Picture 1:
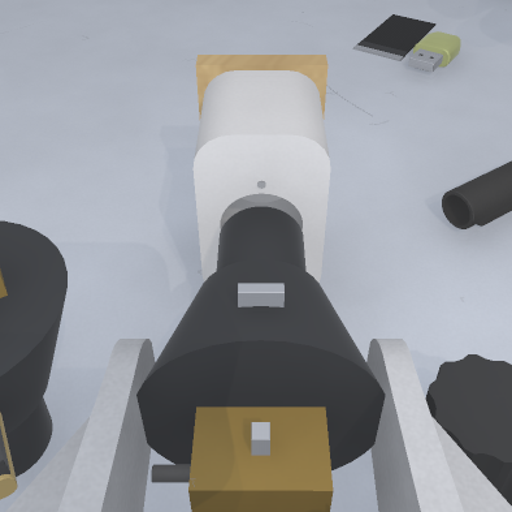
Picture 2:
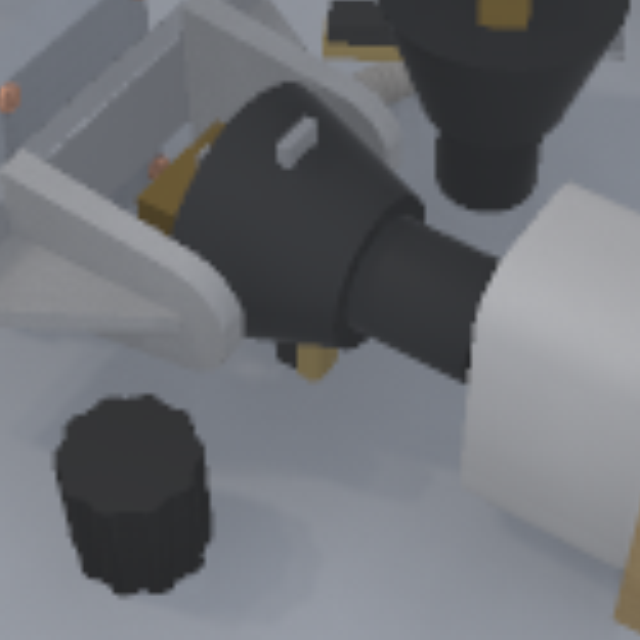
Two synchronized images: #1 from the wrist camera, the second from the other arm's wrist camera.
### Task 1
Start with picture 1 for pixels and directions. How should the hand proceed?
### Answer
It's lined up and straight, so guide it straight in.
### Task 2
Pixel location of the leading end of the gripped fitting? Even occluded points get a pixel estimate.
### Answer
(261, 237)
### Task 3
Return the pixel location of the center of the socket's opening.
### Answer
(261, 225)
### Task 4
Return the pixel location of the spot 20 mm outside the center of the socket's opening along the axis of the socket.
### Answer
(261, 287)
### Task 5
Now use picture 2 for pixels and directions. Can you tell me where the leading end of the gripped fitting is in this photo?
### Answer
(495, 328)
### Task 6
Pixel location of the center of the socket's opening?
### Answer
(517, 340)
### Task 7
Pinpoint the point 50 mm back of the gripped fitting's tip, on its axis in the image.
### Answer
(233, 201)
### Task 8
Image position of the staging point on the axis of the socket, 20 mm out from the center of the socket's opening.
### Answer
(407, 286)
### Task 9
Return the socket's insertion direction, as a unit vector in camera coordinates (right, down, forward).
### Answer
[0.86, 0.45, -0.26]
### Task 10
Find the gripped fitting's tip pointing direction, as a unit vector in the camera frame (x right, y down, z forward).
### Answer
[0.86, 0.45, -0.25]
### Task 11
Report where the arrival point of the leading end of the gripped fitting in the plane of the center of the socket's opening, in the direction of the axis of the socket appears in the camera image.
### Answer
(517, 339)
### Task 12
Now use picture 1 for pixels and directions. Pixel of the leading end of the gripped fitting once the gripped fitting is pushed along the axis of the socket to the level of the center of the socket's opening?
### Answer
(261, 225)
